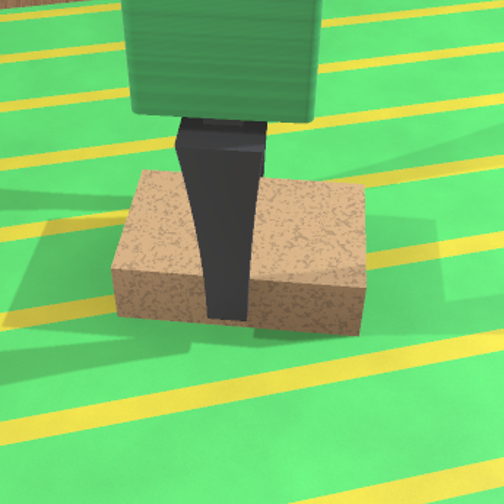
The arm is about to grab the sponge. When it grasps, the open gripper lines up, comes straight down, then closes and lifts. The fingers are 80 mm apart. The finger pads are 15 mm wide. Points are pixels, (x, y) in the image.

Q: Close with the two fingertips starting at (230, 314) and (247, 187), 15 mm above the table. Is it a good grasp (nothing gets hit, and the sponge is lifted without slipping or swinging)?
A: Yes.
